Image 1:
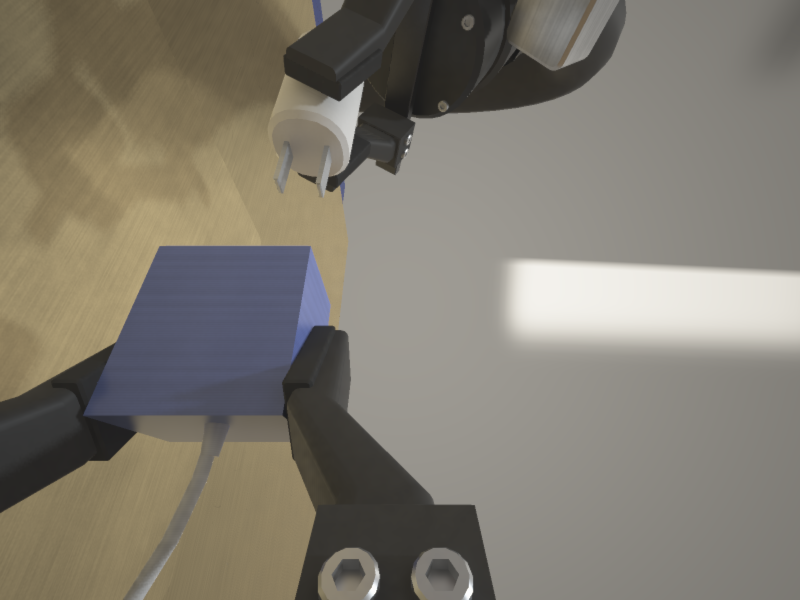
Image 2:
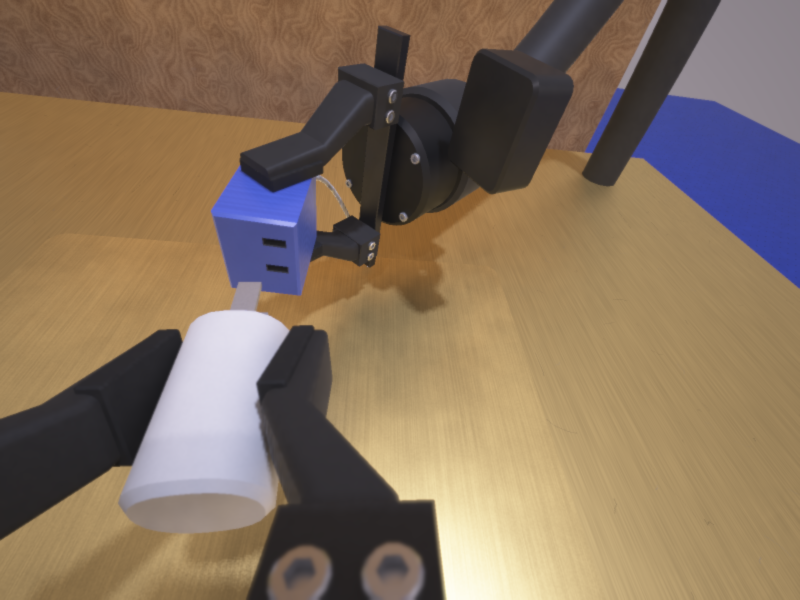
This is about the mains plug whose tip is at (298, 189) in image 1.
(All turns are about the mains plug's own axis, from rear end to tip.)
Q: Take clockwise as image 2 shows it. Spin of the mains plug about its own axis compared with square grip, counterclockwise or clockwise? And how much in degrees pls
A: 7 degrees clockwise
